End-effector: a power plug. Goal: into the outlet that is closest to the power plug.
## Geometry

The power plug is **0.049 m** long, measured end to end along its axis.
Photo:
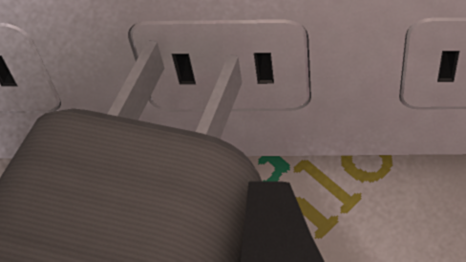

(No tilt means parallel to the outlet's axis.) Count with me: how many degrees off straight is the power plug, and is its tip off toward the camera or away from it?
5 degrees, toward the camera.
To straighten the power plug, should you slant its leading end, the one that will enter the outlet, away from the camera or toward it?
away
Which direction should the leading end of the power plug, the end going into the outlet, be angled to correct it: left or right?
left
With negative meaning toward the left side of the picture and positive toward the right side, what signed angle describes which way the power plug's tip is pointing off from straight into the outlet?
+12°
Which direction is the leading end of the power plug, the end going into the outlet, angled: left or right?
right
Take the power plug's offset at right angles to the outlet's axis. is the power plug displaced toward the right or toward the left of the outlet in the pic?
toward the left
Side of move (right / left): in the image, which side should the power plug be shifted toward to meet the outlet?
Right
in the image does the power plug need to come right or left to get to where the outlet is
right
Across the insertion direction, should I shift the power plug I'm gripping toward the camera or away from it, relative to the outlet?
I should shift it away from the camera.
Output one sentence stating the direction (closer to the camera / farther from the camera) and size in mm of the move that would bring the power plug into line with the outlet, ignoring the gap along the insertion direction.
Move it 3.3 mm farther from the camera.
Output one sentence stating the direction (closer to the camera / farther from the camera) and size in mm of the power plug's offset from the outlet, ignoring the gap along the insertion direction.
The power plug is 3.3 mm closer to the camera.
